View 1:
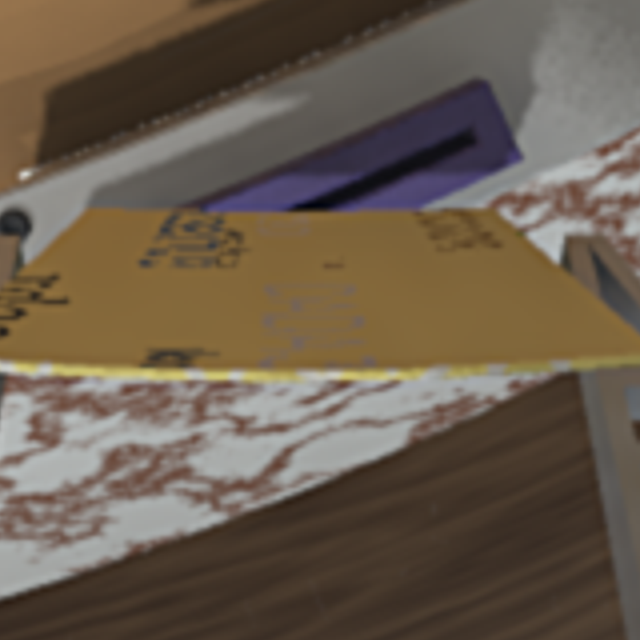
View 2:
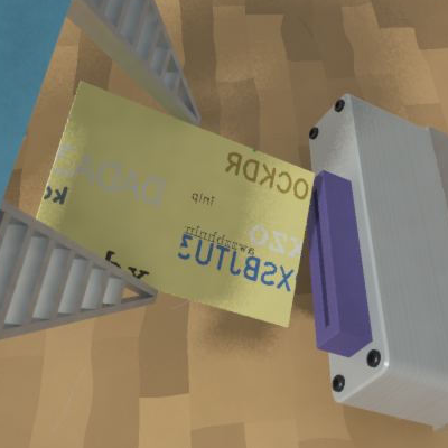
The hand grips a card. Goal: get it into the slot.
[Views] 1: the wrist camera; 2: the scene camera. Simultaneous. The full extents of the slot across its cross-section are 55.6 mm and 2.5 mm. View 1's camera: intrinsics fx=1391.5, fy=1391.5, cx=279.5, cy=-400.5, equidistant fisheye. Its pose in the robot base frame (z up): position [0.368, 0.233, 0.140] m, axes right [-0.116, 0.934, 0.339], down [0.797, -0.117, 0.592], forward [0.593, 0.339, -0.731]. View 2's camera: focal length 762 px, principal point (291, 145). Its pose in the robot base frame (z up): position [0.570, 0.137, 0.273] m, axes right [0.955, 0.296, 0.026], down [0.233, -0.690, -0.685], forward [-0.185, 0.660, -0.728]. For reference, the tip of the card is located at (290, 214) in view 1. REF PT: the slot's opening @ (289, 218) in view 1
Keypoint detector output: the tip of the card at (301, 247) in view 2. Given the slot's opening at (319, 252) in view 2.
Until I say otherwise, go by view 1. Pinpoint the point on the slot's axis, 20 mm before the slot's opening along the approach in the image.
(290, 241)
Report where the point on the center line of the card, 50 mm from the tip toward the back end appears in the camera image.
(292, 285)
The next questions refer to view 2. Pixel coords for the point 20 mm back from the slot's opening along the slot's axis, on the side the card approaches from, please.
(269, 235)
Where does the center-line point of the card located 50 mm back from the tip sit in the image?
(167, 201)
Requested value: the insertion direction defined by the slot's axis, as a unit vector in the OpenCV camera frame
[0.84, 0.34, 0.43]
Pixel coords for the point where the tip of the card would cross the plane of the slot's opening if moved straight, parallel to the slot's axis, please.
(317, 252)
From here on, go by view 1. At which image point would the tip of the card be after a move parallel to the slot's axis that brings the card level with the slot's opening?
(290, 208)
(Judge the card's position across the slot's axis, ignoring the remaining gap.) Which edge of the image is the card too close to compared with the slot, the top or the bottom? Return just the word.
top
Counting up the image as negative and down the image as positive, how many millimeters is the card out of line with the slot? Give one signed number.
-1 mm
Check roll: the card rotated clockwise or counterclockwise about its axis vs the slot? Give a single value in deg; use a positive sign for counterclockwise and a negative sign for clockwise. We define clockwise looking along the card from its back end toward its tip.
-24
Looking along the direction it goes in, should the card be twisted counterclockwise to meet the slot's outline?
Yes.
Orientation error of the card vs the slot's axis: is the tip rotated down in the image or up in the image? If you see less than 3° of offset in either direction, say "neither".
neither
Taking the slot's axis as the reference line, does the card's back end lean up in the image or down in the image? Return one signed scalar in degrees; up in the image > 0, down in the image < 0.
0
